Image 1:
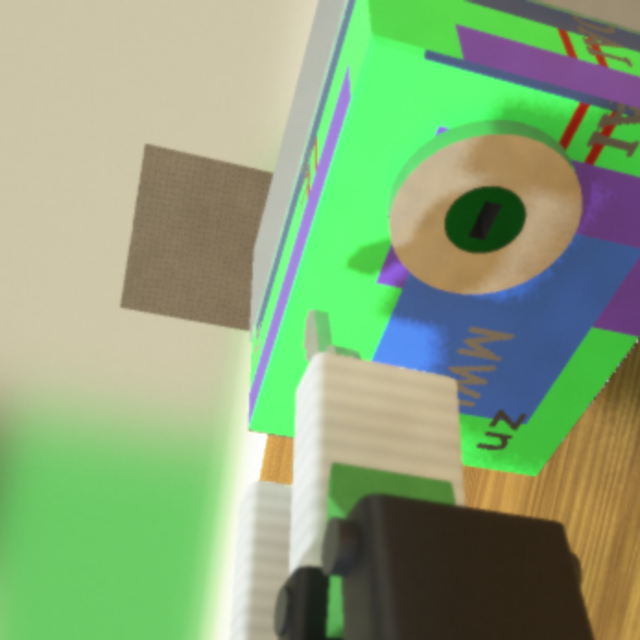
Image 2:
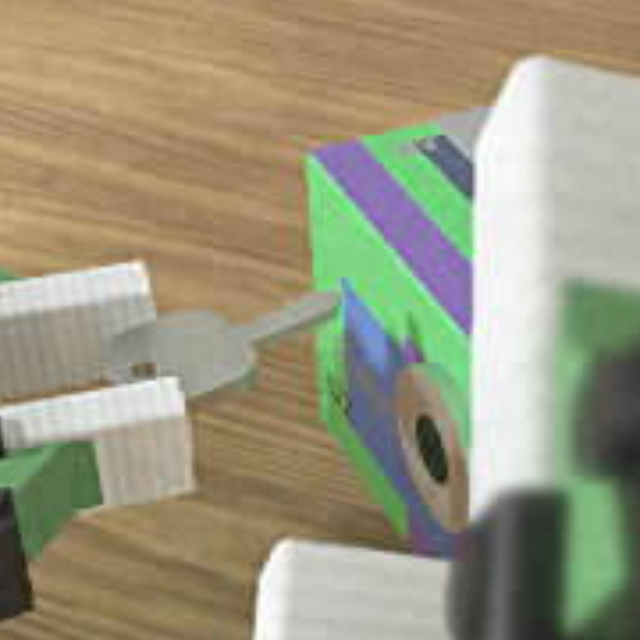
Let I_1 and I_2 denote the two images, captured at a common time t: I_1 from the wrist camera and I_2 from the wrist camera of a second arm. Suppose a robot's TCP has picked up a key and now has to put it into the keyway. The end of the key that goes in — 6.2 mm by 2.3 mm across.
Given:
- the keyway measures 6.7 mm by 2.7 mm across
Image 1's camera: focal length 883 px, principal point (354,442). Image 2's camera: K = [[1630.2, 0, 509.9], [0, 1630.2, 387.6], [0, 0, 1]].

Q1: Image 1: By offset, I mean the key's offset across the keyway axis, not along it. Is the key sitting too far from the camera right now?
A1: Yes
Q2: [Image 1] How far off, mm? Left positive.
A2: 27.2 mm
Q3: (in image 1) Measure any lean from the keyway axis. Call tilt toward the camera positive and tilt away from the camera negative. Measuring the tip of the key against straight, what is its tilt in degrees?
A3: -11.0°
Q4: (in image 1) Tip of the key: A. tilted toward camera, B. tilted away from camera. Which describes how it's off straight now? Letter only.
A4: B
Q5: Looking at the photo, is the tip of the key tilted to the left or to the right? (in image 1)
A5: To the left.
